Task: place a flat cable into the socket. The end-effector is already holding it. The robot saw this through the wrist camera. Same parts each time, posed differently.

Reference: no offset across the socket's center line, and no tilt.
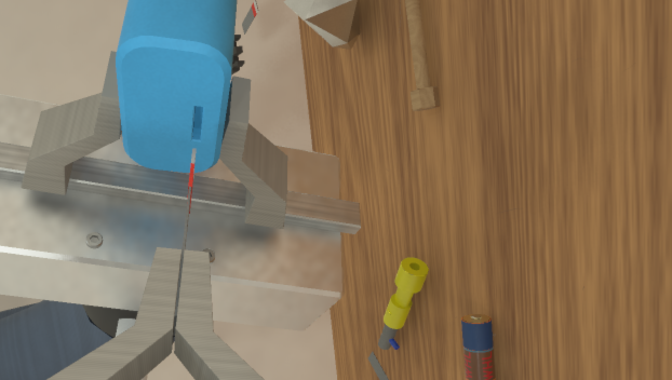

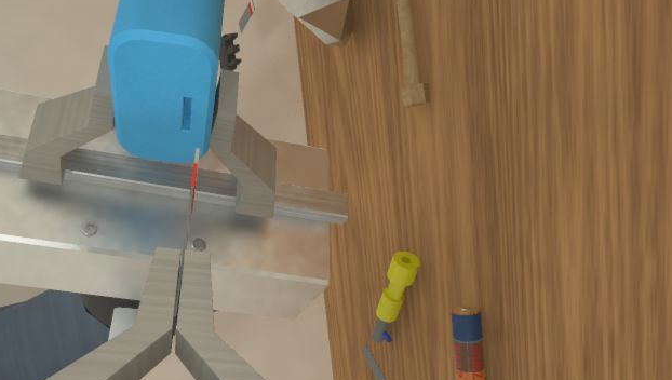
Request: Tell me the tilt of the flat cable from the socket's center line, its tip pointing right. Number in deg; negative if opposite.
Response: 1
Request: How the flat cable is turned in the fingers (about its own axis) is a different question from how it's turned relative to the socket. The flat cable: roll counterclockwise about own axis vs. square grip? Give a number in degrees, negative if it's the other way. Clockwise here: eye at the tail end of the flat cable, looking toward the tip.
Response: 0
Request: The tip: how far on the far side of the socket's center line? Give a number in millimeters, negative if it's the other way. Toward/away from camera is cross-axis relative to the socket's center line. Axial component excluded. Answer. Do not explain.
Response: -4
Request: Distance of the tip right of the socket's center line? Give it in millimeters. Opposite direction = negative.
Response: 3
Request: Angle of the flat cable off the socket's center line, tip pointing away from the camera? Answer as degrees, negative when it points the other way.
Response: -1
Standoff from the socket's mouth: 17 mm

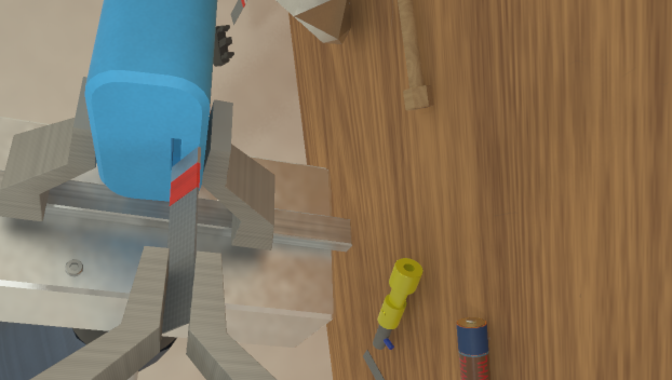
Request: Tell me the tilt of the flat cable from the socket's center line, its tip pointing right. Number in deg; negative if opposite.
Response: -2
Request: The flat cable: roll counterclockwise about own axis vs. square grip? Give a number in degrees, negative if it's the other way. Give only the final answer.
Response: -31
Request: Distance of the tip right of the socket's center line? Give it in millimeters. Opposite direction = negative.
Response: 2
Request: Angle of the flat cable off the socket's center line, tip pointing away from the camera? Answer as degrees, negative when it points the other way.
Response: -2
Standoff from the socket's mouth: 0 mm

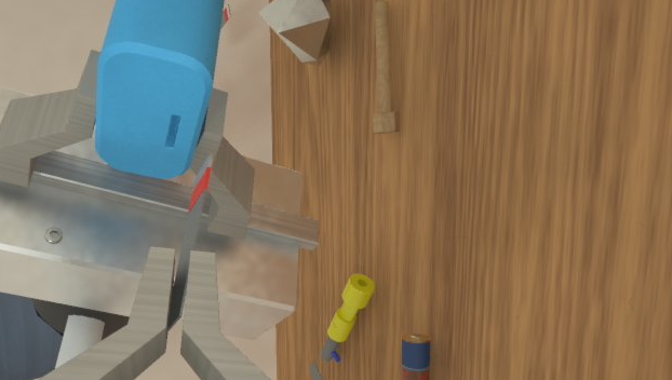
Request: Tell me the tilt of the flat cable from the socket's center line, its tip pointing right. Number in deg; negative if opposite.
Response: 3
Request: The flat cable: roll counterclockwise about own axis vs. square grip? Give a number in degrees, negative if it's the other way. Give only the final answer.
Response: -15
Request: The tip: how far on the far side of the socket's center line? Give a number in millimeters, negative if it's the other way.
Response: -3
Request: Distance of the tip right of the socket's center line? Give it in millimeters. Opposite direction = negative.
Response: 8
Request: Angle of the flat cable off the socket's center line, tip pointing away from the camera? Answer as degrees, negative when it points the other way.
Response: 0
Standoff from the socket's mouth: 10 mm
